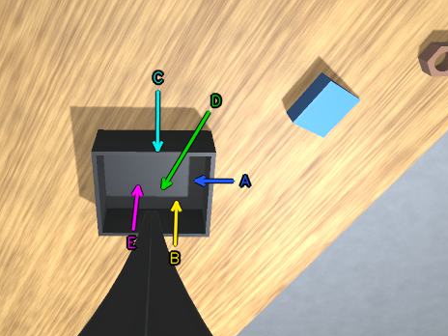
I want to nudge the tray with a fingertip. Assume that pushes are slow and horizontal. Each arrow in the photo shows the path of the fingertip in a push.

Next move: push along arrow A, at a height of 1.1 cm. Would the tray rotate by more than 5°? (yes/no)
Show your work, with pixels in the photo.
The push goes from [232, 181] to [196, 180].
In the photo, it goes mostly left.
The center of mass is at [154, 180].
The push's line passes through the center of mass.
Pushing left, through the center of mass, slides it with almost no turn.
Answer: no
